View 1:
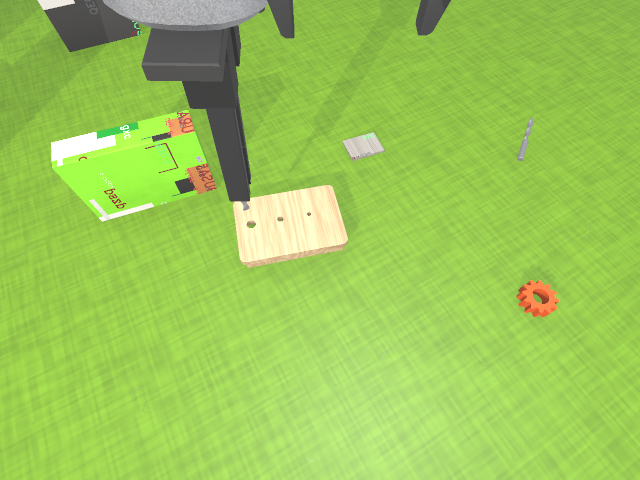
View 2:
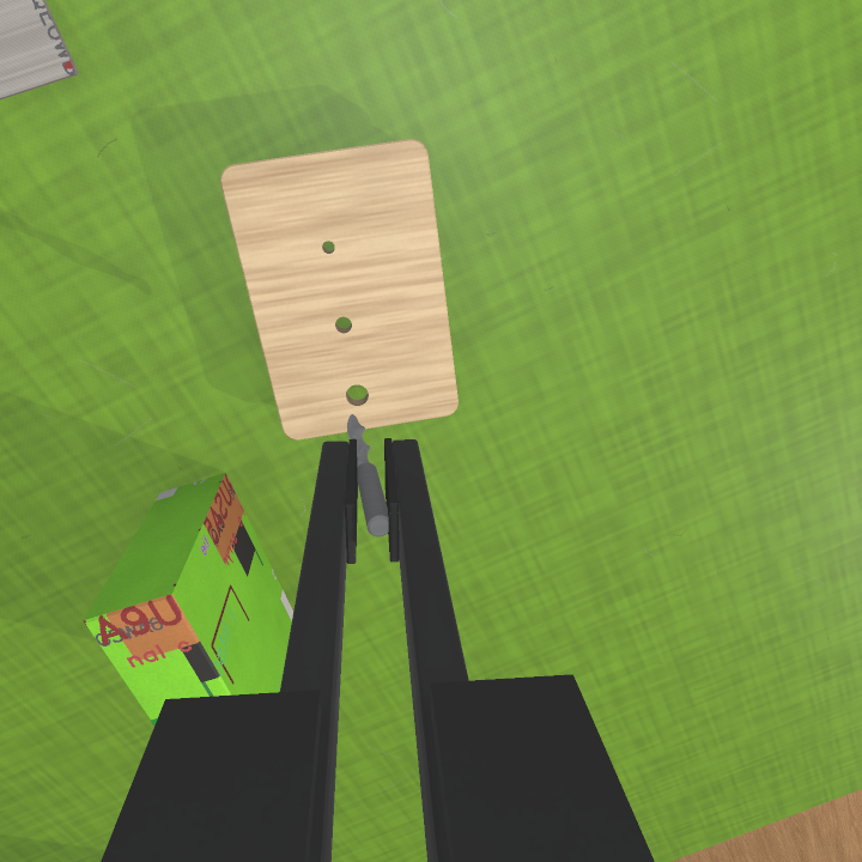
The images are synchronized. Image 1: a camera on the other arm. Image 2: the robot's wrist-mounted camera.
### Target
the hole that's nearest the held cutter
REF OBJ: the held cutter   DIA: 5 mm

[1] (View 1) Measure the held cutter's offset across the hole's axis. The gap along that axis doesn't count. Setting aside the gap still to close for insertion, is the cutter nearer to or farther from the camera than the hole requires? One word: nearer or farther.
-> farther
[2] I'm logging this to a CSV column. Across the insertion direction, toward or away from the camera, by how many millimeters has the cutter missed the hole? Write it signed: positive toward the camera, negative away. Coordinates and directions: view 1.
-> -0.7
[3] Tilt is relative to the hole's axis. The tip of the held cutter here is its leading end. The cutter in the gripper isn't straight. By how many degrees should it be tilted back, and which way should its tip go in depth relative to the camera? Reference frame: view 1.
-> 6°, tip toward the camera
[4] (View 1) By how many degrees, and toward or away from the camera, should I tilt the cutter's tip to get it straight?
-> 6 degrees, toward the camera.
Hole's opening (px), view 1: [251, 224]
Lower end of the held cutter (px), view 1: [246, 208]
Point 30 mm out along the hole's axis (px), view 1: [244, 201]
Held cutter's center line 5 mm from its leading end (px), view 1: [245, 205]
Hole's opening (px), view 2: [357, 395]
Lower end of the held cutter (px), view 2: [354, 422]
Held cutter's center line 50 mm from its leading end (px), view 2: [376, 512]
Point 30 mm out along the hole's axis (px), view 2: [356, 434]
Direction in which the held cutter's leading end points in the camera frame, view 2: [-0.20, -0.39, 0.90]
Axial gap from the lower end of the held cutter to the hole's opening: 20.1 mm
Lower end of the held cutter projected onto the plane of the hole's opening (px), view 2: [355, 397]
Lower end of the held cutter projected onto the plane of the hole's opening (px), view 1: [250, 223]
